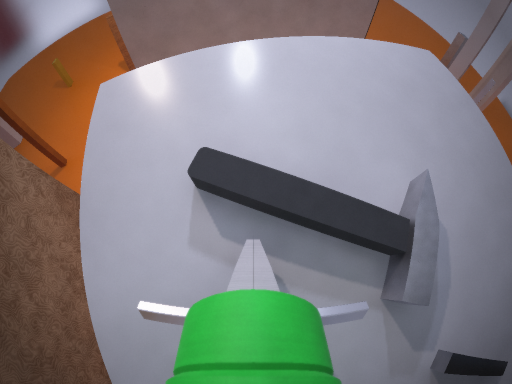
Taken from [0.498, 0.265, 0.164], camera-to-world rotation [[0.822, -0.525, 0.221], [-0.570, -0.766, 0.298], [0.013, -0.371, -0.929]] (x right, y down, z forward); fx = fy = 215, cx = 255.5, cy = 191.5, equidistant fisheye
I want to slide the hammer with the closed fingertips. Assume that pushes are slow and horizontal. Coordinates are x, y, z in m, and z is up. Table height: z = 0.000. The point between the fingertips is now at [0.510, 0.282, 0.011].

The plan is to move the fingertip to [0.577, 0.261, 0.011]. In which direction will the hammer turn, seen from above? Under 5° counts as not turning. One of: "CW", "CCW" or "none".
CW

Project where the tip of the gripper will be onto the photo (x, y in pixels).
[339, 216]

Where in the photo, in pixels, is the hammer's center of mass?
[406, 243]

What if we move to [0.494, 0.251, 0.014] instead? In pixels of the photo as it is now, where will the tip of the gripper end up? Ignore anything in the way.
[260, 293]
